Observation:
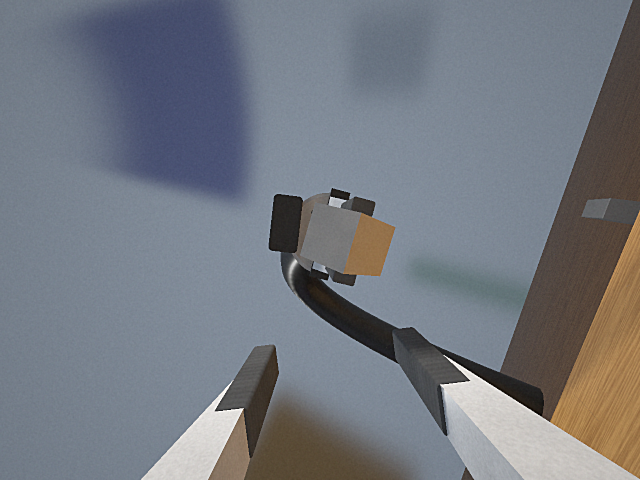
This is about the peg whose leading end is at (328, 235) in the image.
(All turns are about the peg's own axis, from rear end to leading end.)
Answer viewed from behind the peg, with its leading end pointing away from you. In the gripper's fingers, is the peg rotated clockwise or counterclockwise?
Counterclockwise

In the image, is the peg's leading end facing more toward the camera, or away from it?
Toward
